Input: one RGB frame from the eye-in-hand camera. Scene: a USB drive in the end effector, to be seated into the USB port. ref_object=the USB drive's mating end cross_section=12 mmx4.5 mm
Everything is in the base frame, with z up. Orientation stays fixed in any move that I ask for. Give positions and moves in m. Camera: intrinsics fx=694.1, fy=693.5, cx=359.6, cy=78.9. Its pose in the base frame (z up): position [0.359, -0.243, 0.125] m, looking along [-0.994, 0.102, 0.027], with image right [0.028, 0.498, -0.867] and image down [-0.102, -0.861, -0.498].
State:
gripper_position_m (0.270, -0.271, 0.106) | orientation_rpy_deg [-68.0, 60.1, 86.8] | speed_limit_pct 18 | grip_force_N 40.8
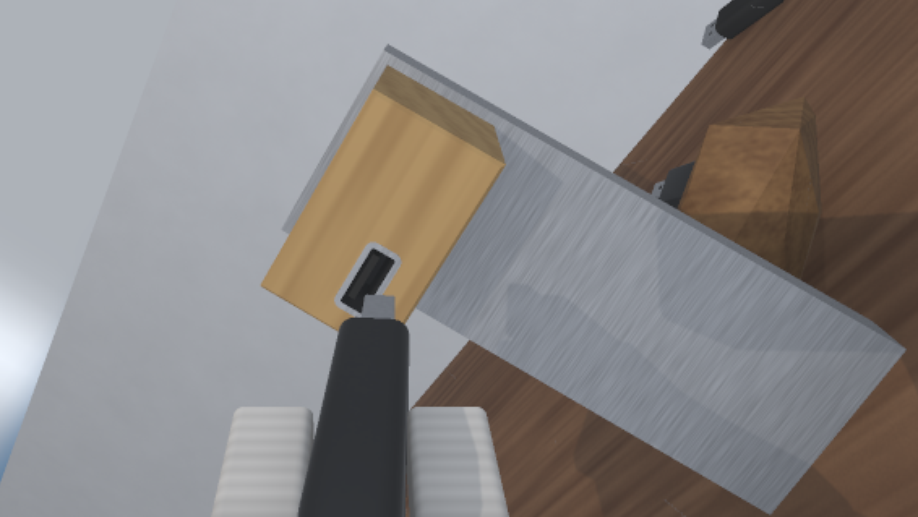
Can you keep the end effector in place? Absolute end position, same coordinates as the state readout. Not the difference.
(0.270, -0.271, 0.106)
